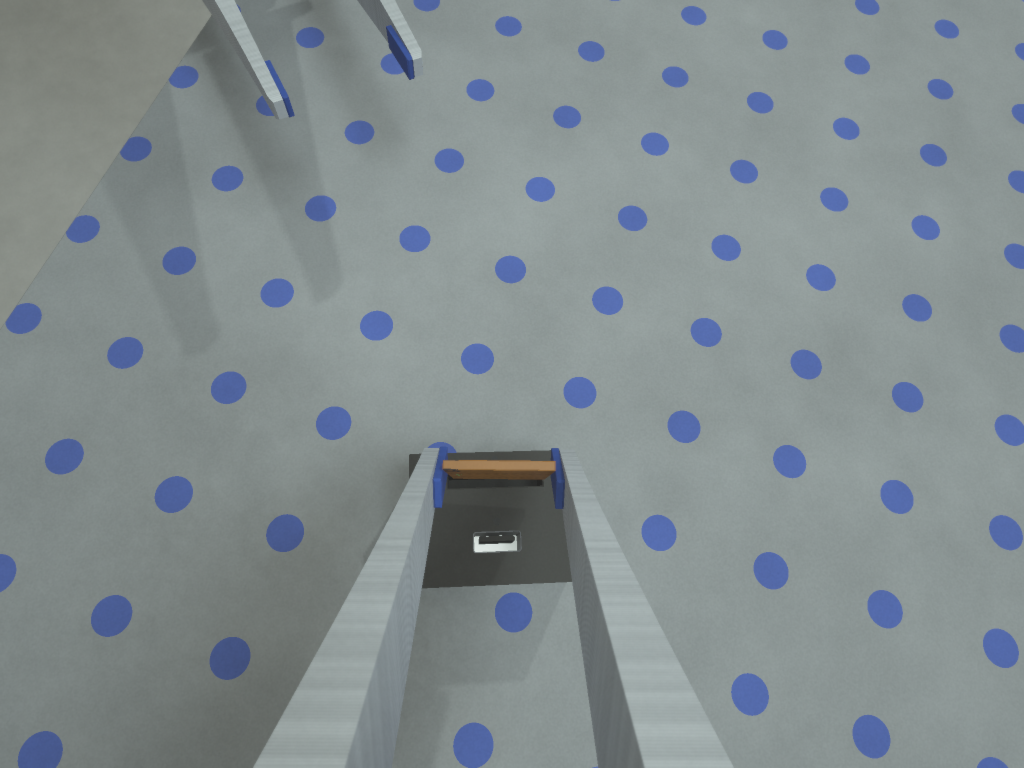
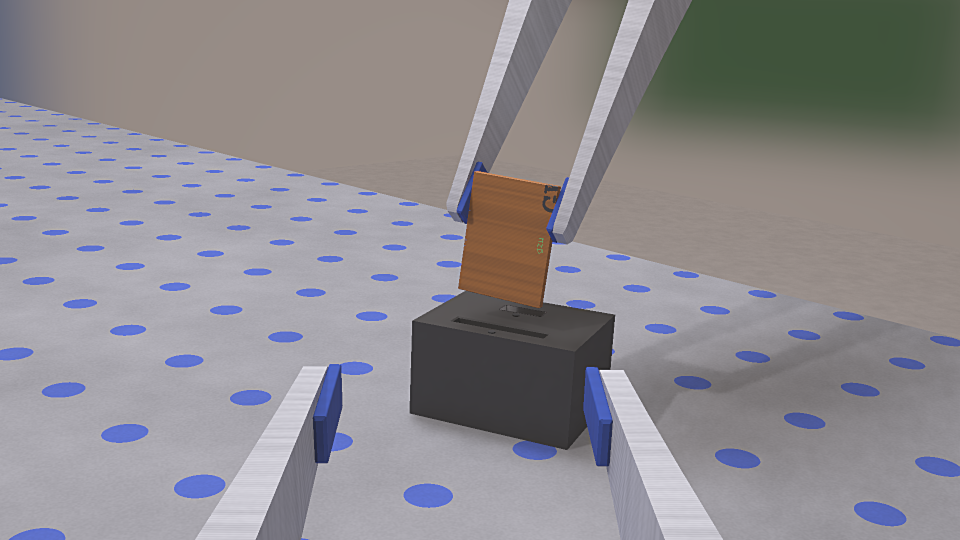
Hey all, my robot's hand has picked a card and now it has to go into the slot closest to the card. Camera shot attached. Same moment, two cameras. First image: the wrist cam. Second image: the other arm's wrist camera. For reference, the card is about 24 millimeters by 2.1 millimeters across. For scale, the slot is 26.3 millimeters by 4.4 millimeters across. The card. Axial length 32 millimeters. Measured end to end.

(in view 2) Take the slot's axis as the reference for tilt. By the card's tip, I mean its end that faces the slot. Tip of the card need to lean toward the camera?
No
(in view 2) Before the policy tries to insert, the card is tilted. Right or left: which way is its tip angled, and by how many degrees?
Left, 5 degrees
